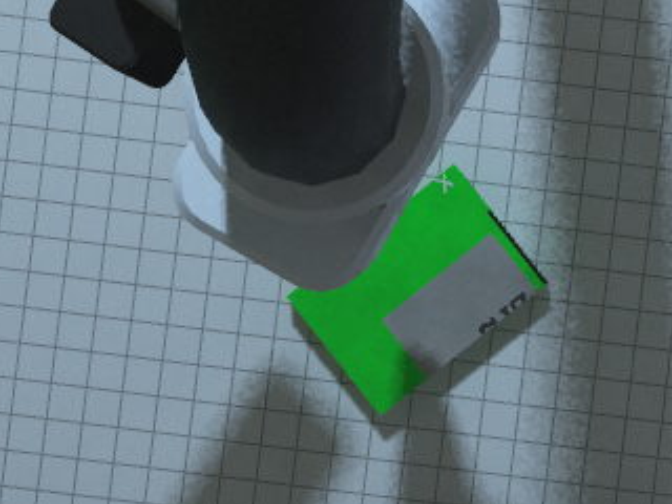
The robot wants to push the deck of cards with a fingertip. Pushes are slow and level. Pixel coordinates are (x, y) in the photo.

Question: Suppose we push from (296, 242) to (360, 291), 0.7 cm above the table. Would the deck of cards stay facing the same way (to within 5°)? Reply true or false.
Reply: false
